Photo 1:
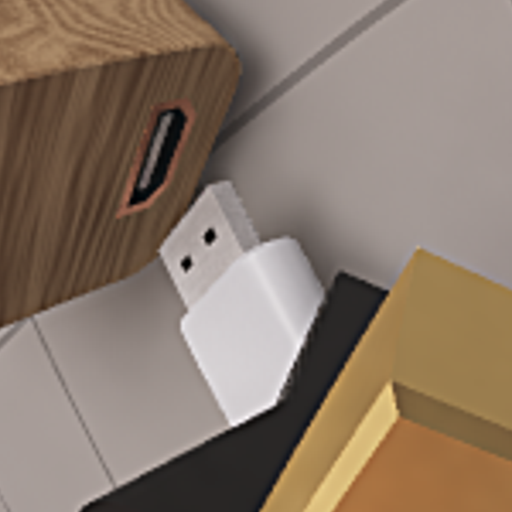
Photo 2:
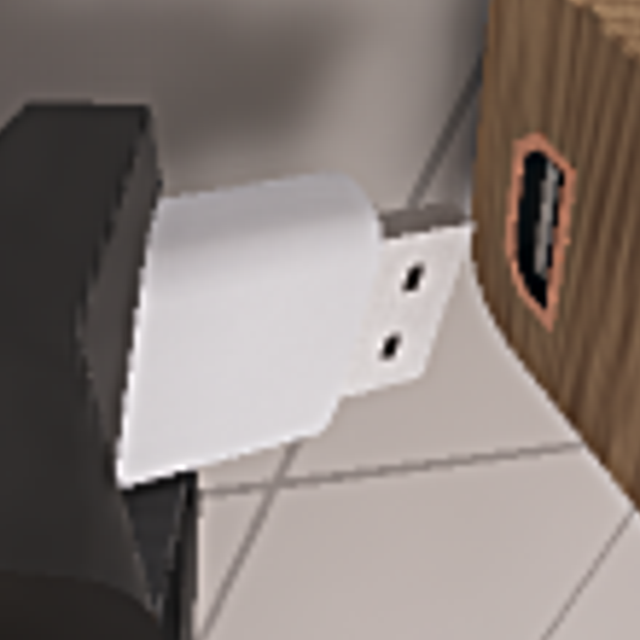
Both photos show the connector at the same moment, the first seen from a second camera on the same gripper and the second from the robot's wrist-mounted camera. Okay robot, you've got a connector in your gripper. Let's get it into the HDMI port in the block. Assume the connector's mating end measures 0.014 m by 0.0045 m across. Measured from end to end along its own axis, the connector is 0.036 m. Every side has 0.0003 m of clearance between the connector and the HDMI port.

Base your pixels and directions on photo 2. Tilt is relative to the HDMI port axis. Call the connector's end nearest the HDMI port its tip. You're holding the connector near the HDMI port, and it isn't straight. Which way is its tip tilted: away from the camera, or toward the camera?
away
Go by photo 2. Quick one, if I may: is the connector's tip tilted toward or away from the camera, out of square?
Away
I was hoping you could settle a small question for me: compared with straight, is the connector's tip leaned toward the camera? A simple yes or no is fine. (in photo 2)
No
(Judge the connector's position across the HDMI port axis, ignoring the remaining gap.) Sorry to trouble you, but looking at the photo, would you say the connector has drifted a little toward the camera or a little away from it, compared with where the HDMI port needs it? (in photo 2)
toward
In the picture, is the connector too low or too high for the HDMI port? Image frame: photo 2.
It's too low in the picture.
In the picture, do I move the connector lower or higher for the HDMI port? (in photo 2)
Move it higher in the picture.
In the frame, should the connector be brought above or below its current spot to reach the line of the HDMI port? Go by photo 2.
Above
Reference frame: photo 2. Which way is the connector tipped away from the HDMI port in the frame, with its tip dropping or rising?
dropping
